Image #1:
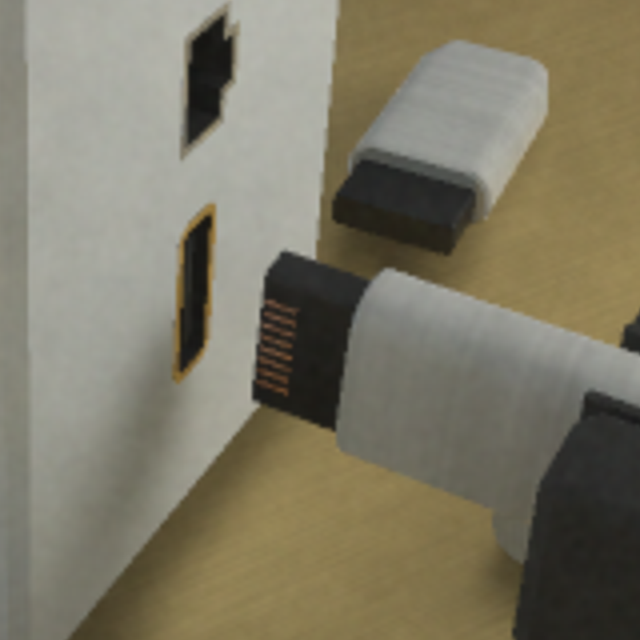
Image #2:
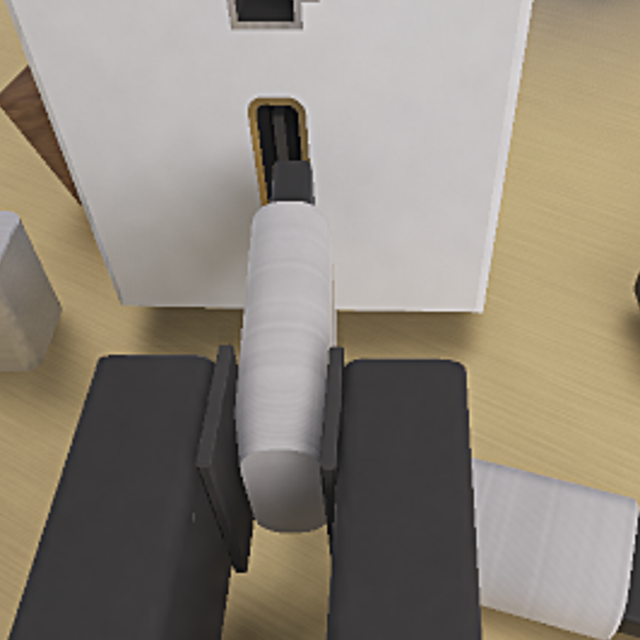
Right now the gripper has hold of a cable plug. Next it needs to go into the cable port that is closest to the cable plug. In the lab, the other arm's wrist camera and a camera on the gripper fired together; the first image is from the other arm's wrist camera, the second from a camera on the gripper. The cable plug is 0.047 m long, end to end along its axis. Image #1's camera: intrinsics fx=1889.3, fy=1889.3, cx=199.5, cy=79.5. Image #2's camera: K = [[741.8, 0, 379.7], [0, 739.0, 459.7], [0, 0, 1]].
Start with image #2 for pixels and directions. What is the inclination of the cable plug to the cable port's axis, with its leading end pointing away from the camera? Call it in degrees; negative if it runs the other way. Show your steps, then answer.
Leading end at (298, 213)
30 mm back along its center line: (291, 376)
If it were straight, that would be at (277, 371)
The difference has a component of 3.5 px farther from the camera
At about 5.47 px/mm, that's 3.5 / 5.47 = 0.6 mm
Its rear end leans asin(0.6 / 30) = 1° that way, so its leading end points closer to the camera
Answer: -1

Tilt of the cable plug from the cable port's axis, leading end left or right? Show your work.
Leading end at (298, 213)
30 mm back along its center line: (291, 376)
If it were straight, that would be at (277, 371)
The difference has a component of 15.2 px right
At about 8.43 px/mm, that's 15.2 / 8.43 = 1.8 mm
Its rear end leans asin(1.8 / 30) = 3° that way, so its leading end points left
Answer: left

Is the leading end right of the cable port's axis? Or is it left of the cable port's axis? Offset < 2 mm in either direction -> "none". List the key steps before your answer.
Leading end at (298, 213), cable port at (282, 165)
Gap along the axis ≈ 7.3 mm
Pushed straight in, it lands at (302, 182)
Its miss has a component of 21.9 px right
Scale that way ≈ 6.94 px/mm
Offset = 21.9 / 6.94 = 3.2 mm
Answer: right

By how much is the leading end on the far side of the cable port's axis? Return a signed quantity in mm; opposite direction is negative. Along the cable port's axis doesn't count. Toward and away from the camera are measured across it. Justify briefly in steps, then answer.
Image #2: leading end at (298, 213), cable port at (282, 165)
Image #1: leading end at (266, 325), cable port at (194, 294)
Let g be the gap along the axis, d the offset away from image #2's camera, and s the offset to the right in image #2
s ≈ 3.2 mm
In image #2 it looks 5.9 mm out along the axis: 0.56 g + 0.83 d - 0.02 s = 5.9
In image #1 it looks 8.2 mm out along the axis: 0.93 g + 0.17 d + 0.32 s = 8.2
Solving: g = 7.3 mm, d = 2.3 mm
Answer: +2.3

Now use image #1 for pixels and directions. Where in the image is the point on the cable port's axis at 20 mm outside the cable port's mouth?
(369, 360)

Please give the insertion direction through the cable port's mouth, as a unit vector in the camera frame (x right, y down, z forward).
[-0.87, -0.28, 0.40]

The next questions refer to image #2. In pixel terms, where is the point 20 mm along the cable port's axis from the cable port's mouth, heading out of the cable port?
(268, 256)

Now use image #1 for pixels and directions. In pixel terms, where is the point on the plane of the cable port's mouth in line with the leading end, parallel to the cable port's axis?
(205, 302)

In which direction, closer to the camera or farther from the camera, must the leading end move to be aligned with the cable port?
closer

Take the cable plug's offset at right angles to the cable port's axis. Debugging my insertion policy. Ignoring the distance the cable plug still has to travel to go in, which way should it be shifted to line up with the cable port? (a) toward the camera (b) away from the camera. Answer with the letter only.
a
